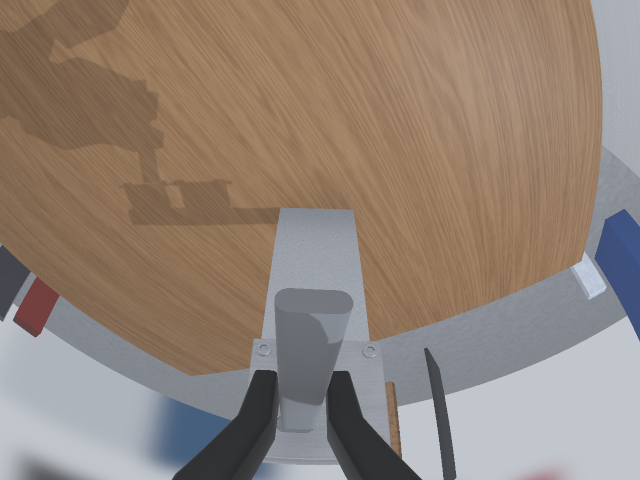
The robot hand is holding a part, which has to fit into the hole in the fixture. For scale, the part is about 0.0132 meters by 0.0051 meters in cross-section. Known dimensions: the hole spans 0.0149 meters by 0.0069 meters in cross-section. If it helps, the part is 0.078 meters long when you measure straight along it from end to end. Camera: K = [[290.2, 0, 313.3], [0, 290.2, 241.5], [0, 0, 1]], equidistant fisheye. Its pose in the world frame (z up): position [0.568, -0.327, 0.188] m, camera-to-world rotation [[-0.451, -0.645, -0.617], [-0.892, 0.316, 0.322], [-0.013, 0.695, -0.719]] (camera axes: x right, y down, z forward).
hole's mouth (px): (294, 423)
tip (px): (298, 423)
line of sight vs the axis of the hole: 10 deg
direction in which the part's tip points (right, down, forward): [-0.08, 0.77, 0.63]
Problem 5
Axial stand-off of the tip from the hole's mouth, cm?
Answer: Unclear from nearly end-on: roughly 0.00 to 0.90 cm. A side view would help.
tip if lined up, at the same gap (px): (294, 423)
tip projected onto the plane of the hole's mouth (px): (298, 423)
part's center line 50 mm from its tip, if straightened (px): (293, 386)
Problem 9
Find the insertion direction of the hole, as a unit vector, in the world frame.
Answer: [-0.88, 0.47, 0.00]
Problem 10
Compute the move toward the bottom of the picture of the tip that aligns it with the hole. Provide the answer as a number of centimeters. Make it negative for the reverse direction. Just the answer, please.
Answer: 0.02
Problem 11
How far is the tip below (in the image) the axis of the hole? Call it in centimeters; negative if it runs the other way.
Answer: -0.02
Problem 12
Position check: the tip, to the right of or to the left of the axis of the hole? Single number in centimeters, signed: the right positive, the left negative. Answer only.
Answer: 0.13
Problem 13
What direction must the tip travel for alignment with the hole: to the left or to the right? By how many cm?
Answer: left, 0.13 cm
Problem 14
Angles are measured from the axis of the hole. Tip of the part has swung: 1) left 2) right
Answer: 1
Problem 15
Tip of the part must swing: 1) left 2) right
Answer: 2
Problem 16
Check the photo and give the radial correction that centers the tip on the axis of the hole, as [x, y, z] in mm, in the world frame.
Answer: [0.6, 1.1, 0.2]
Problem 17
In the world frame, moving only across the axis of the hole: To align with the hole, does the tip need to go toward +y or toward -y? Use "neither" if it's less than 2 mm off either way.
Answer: neither
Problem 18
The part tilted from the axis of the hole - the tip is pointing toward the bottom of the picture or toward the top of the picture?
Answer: down
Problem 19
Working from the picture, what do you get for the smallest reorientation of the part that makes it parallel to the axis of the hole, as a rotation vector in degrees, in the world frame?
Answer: [-2, -4, 3]
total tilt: 6 deg
